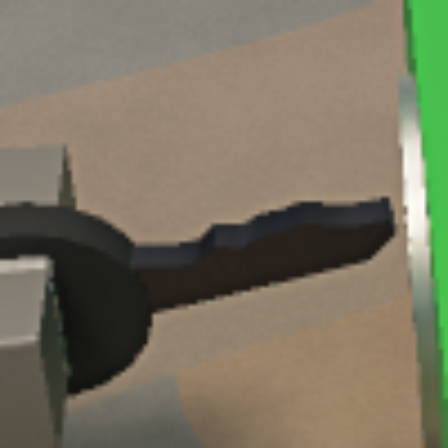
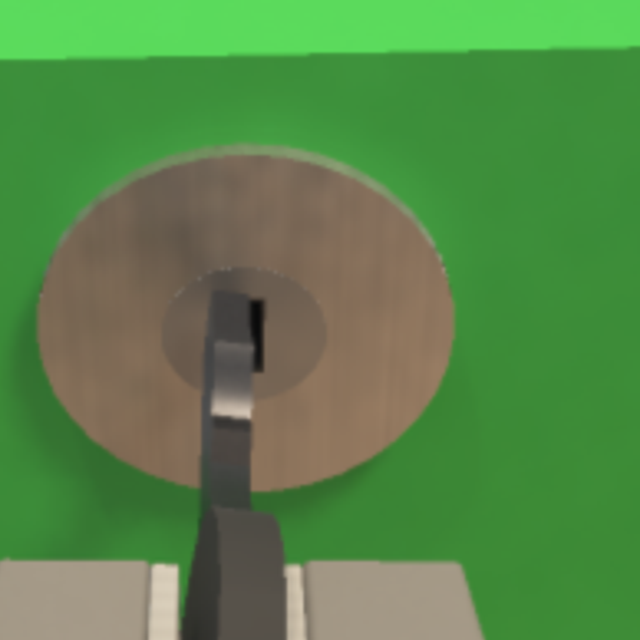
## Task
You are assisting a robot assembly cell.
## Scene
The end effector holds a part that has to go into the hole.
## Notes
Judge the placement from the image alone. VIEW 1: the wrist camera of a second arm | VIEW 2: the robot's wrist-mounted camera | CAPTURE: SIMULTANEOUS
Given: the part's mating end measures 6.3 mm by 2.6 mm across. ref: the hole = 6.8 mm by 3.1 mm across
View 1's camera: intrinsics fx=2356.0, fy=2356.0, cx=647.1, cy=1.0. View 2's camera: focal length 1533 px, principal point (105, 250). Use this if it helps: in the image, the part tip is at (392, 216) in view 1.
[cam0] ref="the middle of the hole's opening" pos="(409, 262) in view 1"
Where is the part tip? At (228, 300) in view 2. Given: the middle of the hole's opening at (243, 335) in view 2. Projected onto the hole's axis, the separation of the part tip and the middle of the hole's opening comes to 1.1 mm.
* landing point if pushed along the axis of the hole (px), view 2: (228, 291)
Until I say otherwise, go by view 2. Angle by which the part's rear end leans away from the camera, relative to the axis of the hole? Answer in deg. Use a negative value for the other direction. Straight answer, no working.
+12
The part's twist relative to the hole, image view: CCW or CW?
CW
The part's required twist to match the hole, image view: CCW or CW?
CCW
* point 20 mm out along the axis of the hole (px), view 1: (161, 282)
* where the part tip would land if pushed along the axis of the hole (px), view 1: (406, 214)
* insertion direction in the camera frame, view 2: [0.06, -0.54, 0.84]
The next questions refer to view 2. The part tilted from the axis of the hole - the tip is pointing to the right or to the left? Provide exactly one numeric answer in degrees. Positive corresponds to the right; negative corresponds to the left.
+1
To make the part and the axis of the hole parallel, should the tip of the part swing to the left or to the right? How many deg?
left, 1 degree
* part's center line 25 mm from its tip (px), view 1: (94, 288)
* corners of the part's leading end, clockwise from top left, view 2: (212, 289), (248, 293), (243, 311), (208, 307)
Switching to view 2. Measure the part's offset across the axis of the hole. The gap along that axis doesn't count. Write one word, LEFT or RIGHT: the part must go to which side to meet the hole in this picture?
RIGHT
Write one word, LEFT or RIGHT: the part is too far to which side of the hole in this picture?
LEFT
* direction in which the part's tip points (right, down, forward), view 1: [0.97, -0.24, -0.01]
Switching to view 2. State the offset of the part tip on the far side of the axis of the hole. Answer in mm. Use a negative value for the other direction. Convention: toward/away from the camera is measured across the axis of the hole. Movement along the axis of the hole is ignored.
-4
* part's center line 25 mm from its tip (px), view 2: (224, 599)
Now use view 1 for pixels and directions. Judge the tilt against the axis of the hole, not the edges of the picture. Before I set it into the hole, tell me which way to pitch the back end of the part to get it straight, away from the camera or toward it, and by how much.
Toward the camera by 8°
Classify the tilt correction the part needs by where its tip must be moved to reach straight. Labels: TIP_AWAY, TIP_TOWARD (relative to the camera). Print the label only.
TIP_AWAY
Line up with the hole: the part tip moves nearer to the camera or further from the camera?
further
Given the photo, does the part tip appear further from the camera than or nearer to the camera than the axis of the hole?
nearer
